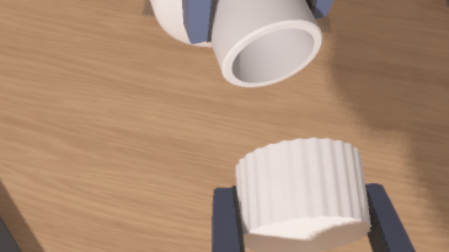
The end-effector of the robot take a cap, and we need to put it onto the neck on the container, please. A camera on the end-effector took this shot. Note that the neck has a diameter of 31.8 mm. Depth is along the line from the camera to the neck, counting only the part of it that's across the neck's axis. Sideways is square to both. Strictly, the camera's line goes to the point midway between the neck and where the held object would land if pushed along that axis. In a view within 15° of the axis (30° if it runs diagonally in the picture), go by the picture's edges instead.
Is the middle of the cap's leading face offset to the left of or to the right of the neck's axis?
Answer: Left
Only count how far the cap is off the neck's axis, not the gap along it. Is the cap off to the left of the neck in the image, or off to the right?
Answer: It's off to the left.
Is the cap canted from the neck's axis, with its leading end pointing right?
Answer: Yes
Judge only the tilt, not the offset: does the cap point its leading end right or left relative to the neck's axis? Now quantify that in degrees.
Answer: Right, 14°
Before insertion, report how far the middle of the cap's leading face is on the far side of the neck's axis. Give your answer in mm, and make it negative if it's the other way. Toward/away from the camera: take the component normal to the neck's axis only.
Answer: 14
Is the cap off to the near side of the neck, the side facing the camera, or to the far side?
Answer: far
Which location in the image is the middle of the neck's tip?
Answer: (273, 57)
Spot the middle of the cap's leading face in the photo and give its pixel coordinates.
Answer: (298, 165)
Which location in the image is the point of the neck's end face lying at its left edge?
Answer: (226, 77)
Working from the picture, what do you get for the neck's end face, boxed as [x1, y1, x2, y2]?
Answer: [224, 23, 320, 87]
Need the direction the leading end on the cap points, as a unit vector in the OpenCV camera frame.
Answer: [0.01, -0.83, 0.55]
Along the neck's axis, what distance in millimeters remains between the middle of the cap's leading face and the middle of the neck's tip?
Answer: 29 mm
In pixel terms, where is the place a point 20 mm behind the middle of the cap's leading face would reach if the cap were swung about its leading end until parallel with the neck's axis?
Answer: (322, 226)
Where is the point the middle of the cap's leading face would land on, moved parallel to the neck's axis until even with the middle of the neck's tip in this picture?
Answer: (265, 84)
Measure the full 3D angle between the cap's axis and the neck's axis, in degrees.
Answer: 15°
